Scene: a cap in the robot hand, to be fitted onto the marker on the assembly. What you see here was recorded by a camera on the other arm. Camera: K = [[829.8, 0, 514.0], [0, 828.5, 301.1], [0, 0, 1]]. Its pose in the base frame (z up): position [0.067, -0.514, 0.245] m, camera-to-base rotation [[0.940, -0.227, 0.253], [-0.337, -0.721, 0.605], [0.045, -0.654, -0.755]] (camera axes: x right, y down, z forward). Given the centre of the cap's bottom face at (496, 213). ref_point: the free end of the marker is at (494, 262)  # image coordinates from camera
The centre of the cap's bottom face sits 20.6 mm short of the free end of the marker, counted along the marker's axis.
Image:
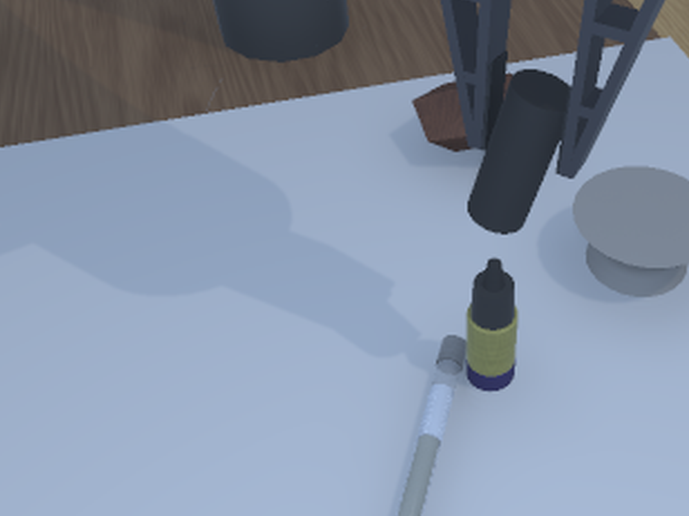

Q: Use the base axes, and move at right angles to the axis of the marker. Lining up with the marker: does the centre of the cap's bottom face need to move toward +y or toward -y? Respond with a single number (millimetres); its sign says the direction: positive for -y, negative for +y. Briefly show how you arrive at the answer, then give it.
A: Move to the right ≈ 0.1 mm, along [0.94, -0.35, 0.00]
Move away from the viewer ≈ -1.9 mm, along [0.35, 0.94, 0.00]
y: 0.1 × -0.35 + -1.9 × 0.94 = -1.8 mm
So: 1.8
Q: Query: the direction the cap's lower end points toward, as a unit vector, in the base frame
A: [-0.25, 0.05, -0.97]
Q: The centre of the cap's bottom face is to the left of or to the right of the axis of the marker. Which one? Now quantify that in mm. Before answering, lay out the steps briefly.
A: Lower end at (496, 213), marker at (494, 262)
Gap along the axis ≈ 20.6 mm
Pushed straight on, it lands at (494, 258)
Its miss has a component of 0.4 px to the left
Scale that way ≈ 3.01 px/mm
Offset = 0.4 / 3.01 = 0.1 mm
So: 0.1 mm left
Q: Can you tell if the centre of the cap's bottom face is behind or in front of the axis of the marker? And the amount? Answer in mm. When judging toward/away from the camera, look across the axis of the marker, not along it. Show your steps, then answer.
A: Lower end at (496, 213), marker at (494, 262)
Gap along the axis ≈ 20.6 mm
Pushed straight on, it lands at (494, 258)
Its miss has a component of 4.2 px away from the viewer
Scale that way ≈ 2.18 px/mm
Offset = 4.2 / 2.18 = 1.9 mm
So: 1.9 mm behind
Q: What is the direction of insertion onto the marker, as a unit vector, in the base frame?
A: [0.00, 0.00, -1.00]
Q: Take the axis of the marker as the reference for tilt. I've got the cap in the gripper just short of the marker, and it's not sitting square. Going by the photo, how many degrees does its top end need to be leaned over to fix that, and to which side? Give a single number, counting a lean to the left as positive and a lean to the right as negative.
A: 15°
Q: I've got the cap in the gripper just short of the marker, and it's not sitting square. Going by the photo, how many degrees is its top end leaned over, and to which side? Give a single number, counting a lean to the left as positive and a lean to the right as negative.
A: -15°
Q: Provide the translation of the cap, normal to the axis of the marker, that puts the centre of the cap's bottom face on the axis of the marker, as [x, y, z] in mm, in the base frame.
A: [-0.6, -1.9, 0.0]
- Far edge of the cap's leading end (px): (496, 193)
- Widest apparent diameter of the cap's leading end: 61 px
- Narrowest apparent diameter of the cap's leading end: 38 px
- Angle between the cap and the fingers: 13°
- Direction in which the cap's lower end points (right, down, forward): [-0.30, 0.65, 0.70]
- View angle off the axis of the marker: 44°
